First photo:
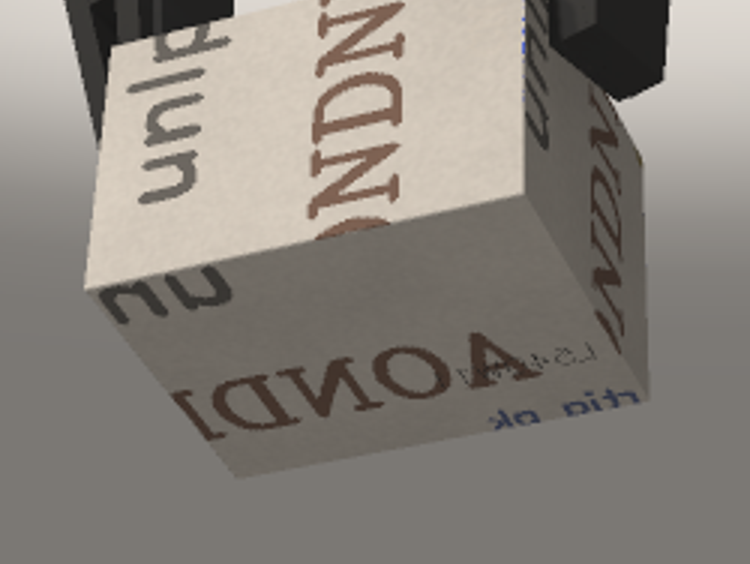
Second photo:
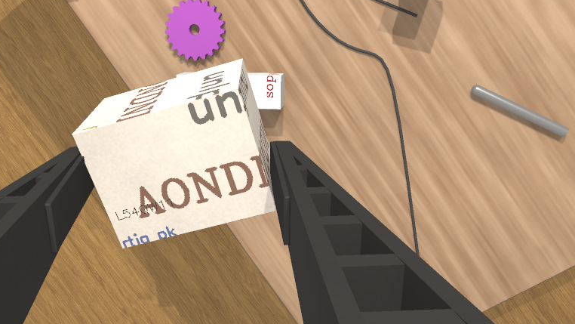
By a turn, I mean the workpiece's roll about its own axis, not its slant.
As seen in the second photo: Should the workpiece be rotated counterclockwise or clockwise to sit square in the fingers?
clockwise
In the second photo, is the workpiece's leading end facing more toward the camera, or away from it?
away
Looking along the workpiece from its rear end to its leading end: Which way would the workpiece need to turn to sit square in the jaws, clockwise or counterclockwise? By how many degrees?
16° clockwise
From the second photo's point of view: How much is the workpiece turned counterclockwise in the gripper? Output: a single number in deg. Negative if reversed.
16
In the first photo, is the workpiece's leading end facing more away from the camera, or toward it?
toward
